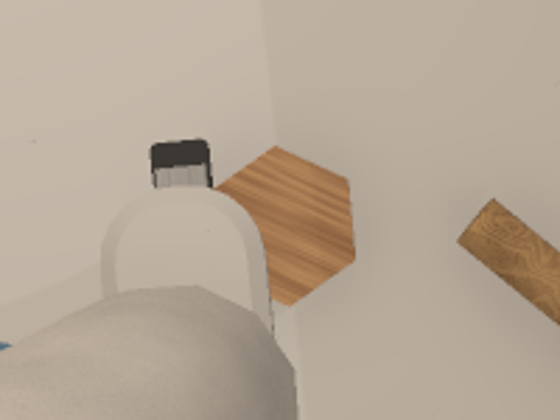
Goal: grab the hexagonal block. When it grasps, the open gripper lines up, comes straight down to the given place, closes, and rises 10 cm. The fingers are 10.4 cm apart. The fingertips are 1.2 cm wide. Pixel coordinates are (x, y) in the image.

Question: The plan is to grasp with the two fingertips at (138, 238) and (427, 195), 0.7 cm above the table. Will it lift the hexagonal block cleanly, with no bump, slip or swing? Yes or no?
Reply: Yes
